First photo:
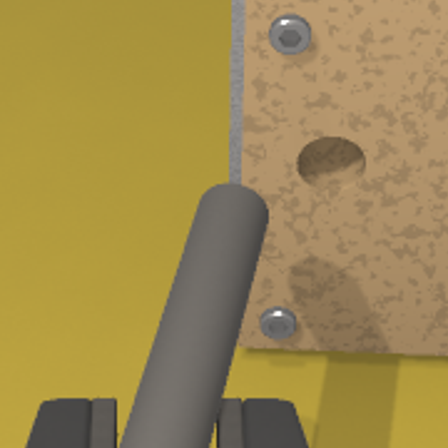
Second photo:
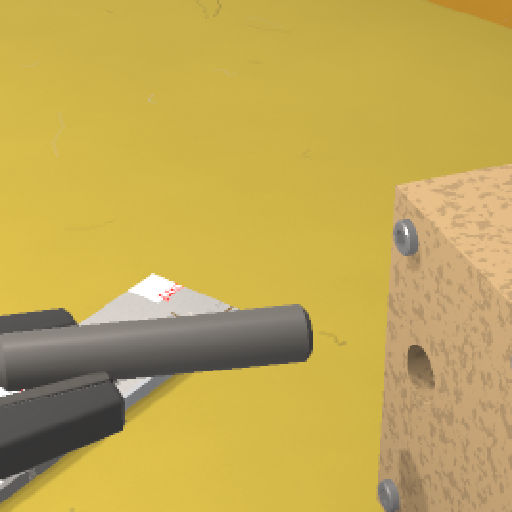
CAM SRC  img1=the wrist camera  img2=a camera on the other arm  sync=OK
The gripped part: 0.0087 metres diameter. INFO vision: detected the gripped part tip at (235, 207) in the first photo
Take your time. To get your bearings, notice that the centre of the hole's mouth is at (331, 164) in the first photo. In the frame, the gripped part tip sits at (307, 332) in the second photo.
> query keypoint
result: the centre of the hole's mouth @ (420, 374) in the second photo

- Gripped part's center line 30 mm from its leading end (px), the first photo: (183, 382)
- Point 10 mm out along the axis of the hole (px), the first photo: (333, 213)
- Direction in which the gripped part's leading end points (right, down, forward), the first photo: [0.22, -0.55, 0.80]
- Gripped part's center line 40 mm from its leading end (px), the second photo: (41, 358)
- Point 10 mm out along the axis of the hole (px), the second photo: (356, 387)
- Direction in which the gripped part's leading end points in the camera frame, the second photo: [1.00, -0.10, 0.02]
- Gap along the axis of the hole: 12.6 mm
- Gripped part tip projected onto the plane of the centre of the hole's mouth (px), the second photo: (386, 316)
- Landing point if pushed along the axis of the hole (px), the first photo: (238, 145)

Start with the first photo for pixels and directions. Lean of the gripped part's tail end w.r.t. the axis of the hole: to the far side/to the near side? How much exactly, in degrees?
Near side, 1 deg

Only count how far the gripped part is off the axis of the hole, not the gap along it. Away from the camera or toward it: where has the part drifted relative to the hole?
Toward it

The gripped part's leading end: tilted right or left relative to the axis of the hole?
Right

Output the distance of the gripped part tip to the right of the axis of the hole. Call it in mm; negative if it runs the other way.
-11.9

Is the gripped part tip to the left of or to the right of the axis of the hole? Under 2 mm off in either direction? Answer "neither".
Left

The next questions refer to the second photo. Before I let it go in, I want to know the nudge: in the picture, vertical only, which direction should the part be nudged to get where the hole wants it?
Down

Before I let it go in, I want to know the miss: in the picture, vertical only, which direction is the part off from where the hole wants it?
Up

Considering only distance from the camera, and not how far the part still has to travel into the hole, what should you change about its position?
Move it closer to the camera
